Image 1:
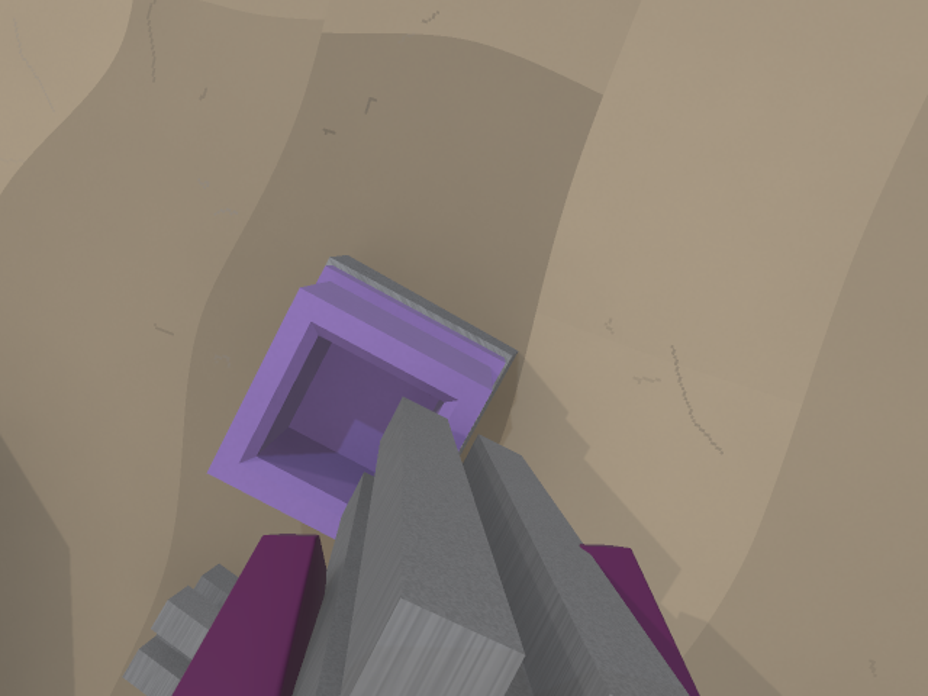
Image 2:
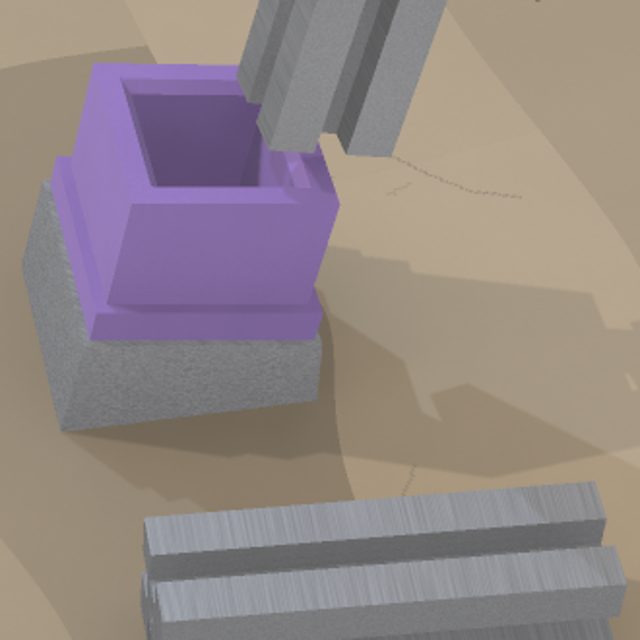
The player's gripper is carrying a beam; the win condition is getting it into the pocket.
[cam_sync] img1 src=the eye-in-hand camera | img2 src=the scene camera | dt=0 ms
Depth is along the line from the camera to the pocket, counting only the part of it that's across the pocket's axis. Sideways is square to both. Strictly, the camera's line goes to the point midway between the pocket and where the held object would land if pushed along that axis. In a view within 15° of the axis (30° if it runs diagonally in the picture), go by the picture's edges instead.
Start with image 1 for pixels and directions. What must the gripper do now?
Tilt the beam's rear end 4.5° to the left and 5.5° further from the camera, pivoting on its tip. Move the beam 15.0 mm to the left and 1.2 mm nearer to the camera. Then push it straight in.
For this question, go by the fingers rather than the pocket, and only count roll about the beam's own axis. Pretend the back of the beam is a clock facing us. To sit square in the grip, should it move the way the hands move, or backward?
It should move backward, 25.1°.
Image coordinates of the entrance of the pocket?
(347, 432)
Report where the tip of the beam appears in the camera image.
(432, 485)
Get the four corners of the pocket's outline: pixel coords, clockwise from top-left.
(315, 336), (443, 404), (378, 524), (252, 459)
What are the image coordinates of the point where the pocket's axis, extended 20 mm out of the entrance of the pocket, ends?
(317, 474)
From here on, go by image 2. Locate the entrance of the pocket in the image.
(214, 132)
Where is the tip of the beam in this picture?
(312, 116)
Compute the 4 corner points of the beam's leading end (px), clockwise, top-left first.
(235, 75), (354, 83), (390, 157), (268, 150)
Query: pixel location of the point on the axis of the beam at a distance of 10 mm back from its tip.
(330, 61)
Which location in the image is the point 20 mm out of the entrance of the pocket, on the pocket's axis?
(242, 29)
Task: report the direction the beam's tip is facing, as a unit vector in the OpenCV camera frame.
[-0.18, 0.73, 0.66]
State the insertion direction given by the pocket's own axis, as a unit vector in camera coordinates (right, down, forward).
[-0.13, 0.66, 0.74]
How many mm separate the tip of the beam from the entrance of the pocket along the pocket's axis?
3.4 mm
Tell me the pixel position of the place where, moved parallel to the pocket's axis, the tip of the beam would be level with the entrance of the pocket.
(307, 133)
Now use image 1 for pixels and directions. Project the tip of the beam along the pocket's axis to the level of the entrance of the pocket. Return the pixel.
(433, 477)
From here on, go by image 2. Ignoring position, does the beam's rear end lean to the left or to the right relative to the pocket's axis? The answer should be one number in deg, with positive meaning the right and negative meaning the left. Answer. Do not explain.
1.5
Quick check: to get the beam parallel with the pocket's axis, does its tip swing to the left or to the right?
right
